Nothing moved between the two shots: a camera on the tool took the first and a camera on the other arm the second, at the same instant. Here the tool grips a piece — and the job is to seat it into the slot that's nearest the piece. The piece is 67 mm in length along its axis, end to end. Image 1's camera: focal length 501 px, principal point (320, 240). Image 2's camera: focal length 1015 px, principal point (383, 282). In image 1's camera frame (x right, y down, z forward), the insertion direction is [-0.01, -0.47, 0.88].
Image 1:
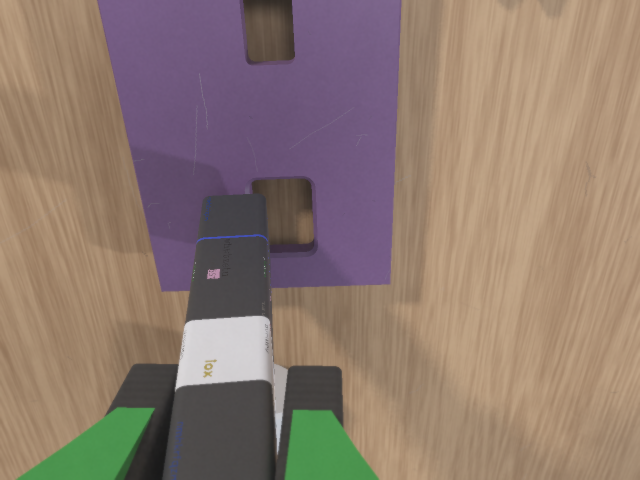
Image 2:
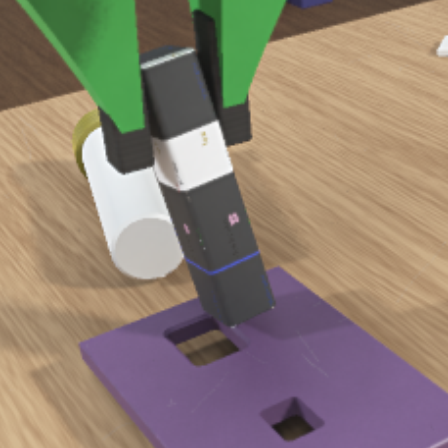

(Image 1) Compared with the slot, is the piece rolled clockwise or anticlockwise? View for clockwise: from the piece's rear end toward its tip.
clockwise

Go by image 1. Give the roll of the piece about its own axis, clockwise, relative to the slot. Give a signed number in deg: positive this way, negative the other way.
2

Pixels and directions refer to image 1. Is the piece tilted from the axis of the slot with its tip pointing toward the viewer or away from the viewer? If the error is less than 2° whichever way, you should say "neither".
toward

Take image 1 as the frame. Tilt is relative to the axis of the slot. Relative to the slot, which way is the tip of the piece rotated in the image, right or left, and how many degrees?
Left, 8 degrees

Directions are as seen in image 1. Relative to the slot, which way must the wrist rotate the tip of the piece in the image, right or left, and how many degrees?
Right, 8 degrees

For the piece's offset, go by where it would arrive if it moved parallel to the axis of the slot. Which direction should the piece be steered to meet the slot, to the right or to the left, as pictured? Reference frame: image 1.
It should be steered to the right.

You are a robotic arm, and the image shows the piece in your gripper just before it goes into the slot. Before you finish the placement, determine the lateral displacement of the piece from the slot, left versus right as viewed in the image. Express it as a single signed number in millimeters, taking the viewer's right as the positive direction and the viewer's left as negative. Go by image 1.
-9.9 mm

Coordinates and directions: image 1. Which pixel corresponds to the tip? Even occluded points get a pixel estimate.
(237, 228)

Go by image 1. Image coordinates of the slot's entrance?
(282, 219)

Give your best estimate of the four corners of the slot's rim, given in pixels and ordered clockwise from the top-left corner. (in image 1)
(247, 181), (311, 179), (314, 253), (255, 255)

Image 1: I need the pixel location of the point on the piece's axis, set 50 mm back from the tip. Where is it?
(229, 420)

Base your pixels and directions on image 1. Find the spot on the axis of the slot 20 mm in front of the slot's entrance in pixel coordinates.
(276, 260)

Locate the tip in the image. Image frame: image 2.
(239, 307)

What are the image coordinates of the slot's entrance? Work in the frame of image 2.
(206, 337)

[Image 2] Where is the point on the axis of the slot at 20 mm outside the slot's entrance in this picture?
(194, 270)

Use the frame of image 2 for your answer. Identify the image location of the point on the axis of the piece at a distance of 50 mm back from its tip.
(177, 125)

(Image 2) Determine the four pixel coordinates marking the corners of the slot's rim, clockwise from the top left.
(163, 331), (214, 311), (250, 343), (197, 366)

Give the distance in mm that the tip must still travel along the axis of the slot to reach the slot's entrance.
5.3 mm

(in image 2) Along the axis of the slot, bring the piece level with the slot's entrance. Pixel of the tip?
(241, 324)

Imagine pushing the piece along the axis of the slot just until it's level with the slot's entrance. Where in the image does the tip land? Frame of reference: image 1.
(240, 218)

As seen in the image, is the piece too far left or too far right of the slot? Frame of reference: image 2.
Too far right

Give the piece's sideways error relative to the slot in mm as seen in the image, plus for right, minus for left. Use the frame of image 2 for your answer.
+9.6 mm
